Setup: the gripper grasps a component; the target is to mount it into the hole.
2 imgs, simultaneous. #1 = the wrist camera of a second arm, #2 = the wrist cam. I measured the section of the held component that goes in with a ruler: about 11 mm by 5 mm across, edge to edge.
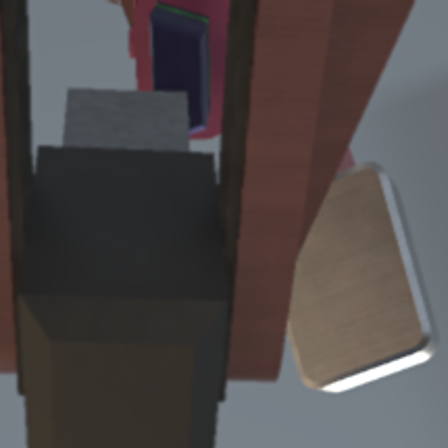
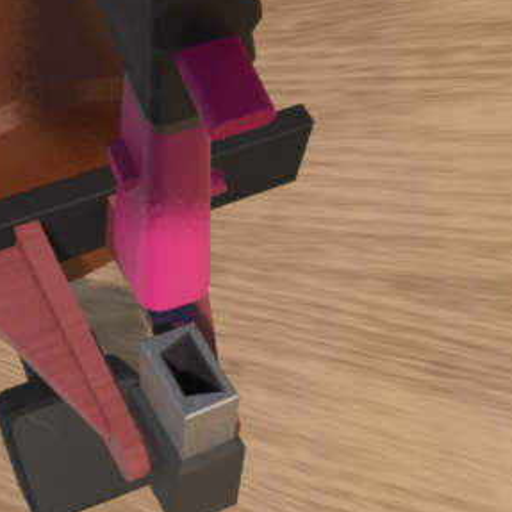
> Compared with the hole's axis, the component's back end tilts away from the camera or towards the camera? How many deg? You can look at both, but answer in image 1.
Away, 12°

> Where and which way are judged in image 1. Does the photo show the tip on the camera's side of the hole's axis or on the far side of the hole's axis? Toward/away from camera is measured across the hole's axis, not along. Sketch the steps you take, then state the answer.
Tip at (177, 84), hole at (125, 187)
Gap along the axis ≈ 18.8 mm
Pushed straight in, it lands at (182, 175)
Its miss has a component of 11.7 px towards the camera
Scale that way ≈ 12.14 px/mm
Offset = 11.7 / 12.14 = 1.0 mm
So: Camera's side

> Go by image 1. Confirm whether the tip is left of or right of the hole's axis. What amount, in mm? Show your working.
Tip at (177, 84), hole at (125, 187)
Gap along the axis ≈ 18.8 mm
Pushed straight in, it lands at (182, 175)
Its miss has a component of 56.8 px right
Scale that way ≈ 12.09 px/mm
Offset = 56.8 / 12.09 = 4.7 mm
So: Right, 4.7 mm

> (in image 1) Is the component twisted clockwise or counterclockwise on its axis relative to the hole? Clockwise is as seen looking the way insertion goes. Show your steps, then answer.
Across its tip, its midline runs from (154, 84) to (201, 83)
Matched to the hole, that would run from (154, 82) to (201, 85)
So it's rolled about 5° clockwise
So: Clockwise

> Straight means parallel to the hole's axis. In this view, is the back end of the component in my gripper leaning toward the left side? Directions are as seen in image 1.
No

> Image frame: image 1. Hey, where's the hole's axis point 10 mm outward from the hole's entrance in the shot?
(126, 136)

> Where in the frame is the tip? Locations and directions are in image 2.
(160, 296)

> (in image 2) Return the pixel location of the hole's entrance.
(189, 367)

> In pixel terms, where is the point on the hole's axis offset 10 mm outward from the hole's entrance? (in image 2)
(191, 329)

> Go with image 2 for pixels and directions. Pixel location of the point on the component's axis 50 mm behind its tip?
(167, 70)

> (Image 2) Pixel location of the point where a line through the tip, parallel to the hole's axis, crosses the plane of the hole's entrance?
(158, 372)
